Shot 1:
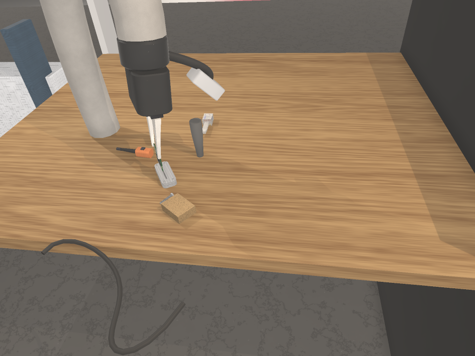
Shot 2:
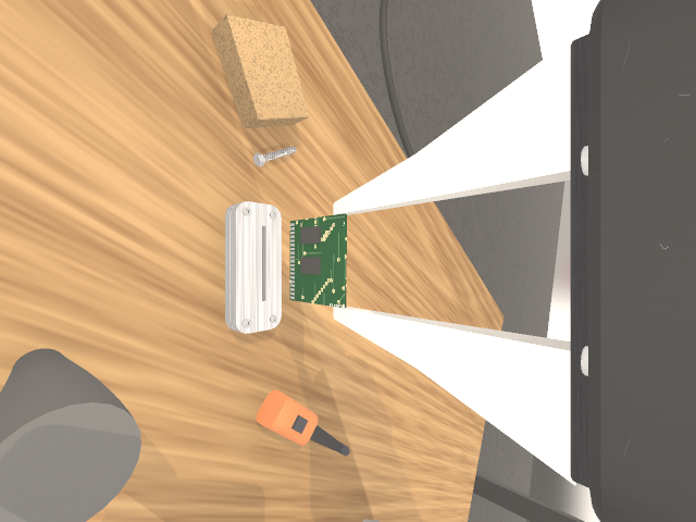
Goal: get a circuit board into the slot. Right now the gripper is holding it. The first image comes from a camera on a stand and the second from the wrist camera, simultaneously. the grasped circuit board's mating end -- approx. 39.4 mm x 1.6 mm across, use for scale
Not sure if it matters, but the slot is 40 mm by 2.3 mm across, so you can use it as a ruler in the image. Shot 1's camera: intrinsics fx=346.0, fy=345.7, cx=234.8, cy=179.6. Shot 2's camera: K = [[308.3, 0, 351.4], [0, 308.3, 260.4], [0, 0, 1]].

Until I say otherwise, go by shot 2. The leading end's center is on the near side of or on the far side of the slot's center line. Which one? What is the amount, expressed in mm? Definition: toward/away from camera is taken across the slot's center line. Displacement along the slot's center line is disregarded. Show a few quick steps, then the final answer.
Shot 2: leading end at (291, 260), slot at (264, 263)
Shot 1: leading end at (160, 165), slot at (163, 172)
Let g be the gap along the axis, d the offset away from shot 2's camera, and s the offset downward in shot 2
s ≈ -1.5 mm
In shot 2 it looks 12.9 mm out along the axis: 0.53 g + 0.85 d + 0.01 s = 12.9
In shot 1 it looks 14.4 mm out along the axis: 0.8 g - 0.07 d + 0.59 s = 14.4
Solving: g = 19.4 mm, d = 3.1 mm
Answer: 3.1 mm to the far side
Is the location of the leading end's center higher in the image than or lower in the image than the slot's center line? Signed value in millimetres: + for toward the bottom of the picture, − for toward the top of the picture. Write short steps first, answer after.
Leading end at (291, 260), slot at (264, 263)
Gap along the axis ≈ 19.3 mm
Pushed straight in, it lands at (269, 260)
Its miss has a component of 2.9 px toward the top of the picture
Scale that way ≈ 1.86 px/mm
Offset = 2.9 / 1.86 = 1.6 mm
Answer: -1.6
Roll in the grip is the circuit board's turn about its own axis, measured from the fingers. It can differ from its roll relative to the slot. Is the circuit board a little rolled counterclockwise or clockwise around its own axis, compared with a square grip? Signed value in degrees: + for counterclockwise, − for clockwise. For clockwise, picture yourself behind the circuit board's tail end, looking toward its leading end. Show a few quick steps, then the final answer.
Across its leading end, its midline runs from (290, 299) to (291, 221)
Square in the fingers, that would run from (290, 299) to (291, 221)
So it's rolled about 0°
Answer: 0
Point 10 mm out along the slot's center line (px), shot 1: (162, 168)
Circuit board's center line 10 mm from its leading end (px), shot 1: (159, 161)
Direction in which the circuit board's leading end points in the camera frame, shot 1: [0.06, 0.77, 0.63]
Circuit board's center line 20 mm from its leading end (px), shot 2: (317, 260)
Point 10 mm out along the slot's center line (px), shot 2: (274, 263)
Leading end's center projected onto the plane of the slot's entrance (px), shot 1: (162, 173)
